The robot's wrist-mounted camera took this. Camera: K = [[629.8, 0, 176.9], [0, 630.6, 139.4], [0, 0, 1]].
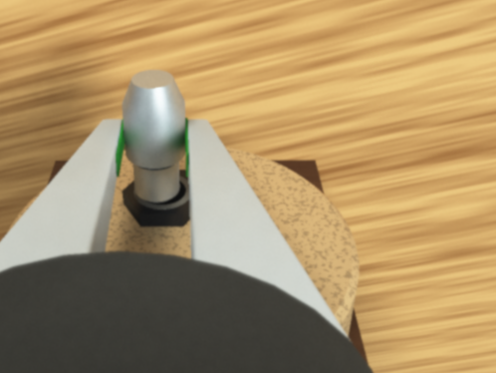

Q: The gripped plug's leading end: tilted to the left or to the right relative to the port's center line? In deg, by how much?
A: left, 1 deg

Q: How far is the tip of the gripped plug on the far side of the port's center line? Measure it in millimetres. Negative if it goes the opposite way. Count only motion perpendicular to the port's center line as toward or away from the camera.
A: -3.1

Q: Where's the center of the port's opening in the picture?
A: [163, 190]

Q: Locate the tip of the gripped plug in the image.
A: [157, 193]

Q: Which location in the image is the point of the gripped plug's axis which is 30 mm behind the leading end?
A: [153, 98]

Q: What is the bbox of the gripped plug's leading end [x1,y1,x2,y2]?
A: [141, 184, 172, 202]

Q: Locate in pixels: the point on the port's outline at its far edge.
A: [162, 177]

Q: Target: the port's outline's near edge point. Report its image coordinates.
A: [164, 205]

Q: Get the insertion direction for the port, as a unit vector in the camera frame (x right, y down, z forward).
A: [0.03, 0.84, 0.55]

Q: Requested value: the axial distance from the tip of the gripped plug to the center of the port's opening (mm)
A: 1.6 mm

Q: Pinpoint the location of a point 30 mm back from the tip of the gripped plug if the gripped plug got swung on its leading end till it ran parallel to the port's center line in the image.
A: [152, 99]

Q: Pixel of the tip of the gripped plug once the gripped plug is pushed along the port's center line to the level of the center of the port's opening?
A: [157, 197]

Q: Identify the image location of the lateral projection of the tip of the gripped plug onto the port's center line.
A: [163, 186]
